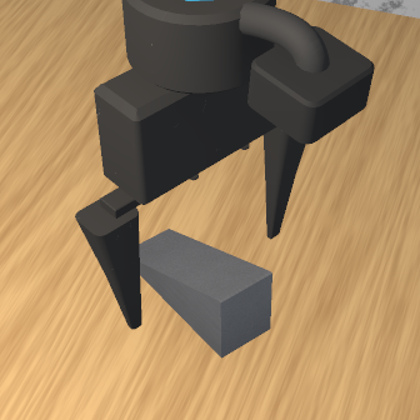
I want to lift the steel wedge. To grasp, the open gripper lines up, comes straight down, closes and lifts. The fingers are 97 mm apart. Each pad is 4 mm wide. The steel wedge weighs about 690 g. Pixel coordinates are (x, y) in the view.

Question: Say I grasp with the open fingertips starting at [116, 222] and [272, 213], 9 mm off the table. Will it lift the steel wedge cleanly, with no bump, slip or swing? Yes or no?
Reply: No
